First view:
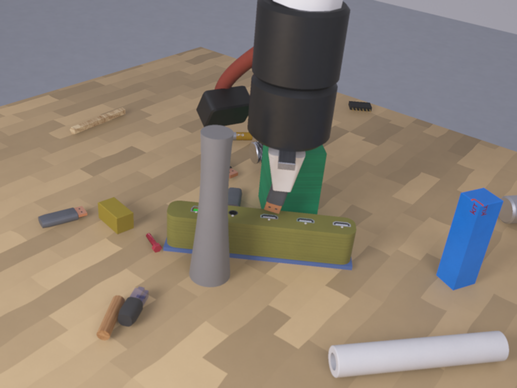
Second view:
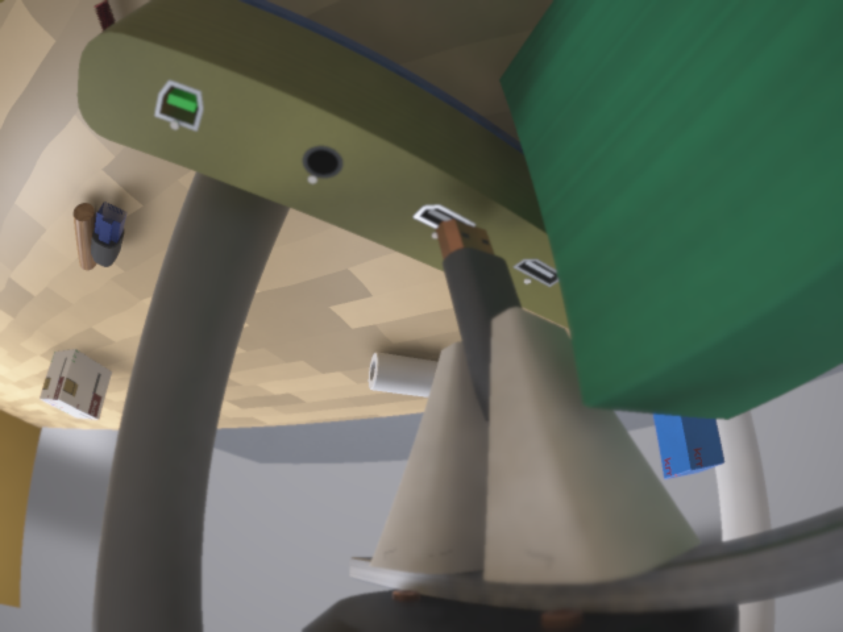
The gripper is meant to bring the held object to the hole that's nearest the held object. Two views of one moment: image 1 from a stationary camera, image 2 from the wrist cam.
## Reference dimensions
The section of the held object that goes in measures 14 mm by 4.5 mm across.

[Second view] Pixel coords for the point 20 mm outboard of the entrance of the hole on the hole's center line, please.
[452, 291]
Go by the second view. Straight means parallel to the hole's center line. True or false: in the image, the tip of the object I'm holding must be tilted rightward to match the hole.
True
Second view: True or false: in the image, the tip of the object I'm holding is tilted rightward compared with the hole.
False
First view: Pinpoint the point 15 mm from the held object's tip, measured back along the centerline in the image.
[276, 197]
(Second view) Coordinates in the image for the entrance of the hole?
[449, 222]
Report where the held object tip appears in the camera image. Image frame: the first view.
[271, 210]
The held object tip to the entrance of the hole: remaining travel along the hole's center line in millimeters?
4 mm
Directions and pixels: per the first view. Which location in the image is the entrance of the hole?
[269, 216]
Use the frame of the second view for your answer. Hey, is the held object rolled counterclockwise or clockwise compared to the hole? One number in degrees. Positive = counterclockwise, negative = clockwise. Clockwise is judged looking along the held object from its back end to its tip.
0
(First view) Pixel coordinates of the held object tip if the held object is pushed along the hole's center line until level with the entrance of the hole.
[271, 214]
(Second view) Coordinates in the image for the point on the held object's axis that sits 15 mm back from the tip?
[481, 285]
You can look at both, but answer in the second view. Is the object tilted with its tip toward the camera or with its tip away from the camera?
It's tilted 7° with its tip toward the camera.
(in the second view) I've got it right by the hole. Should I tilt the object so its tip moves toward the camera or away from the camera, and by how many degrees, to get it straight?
Tip away from the camera, 7°
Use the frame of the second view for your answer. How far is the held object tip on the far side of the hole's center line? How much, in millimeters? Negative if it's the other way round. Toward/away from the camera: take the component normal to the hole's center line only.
-2
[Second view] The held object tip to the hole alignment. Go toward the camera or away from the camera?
Away
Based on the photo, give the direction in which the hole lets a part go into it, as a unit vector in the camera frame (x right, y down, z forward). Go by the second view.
[0.00, -0.86, 0.52]
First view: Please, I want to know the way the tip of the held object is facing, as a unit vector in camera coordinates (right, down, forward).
[-0.29, 0.83, 0.48]
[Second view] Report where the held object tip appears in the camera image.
[464, 229]
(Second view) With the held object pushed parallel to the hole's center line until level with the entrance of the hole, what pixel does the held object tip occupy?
[463, 216]
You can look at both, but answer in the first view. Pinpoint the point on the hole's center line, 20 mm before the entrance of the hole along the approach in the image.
[271, 197]
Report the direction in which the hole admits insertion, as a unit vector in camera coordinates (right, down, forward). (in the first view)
[-0.08, 0.85, 0.52]
